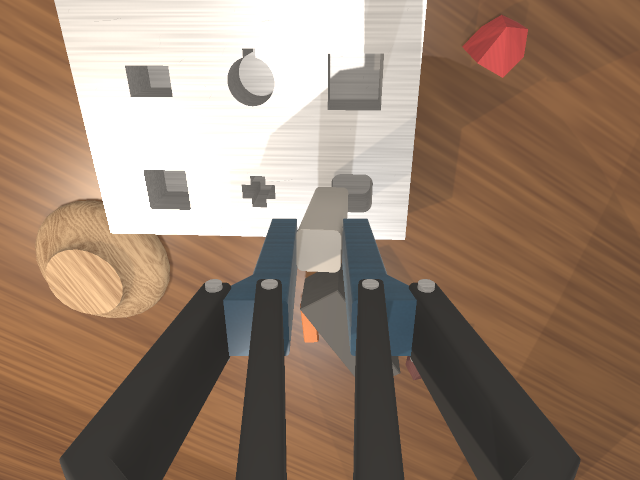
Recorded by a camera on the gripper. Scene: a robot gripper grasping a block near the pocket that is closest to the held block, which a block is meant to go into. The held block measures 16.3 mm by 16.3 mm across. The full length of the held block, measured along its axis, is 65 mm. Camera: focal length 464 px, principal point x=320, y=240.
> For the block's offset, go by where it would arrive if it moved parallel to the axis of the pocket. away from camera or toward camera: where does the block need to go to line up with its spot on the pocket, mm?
toward camera, 1.0 mm

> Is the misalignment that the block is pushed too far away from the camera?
Yes

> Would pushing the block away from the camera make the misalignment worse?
Yes

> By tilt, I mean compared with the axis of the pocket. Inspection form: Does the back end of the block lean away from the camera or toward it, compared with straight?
The back end leans 8° toward the camera.

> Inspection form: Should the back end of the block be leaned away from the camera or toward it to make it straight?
The back end should be leaned 8° away from the camera.

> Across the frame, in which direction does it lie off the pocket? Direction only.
left

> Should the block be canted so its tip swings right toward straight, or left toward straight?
Left

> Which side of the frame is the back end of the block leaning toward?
Left

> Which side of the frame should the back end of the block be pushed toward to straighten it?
Right
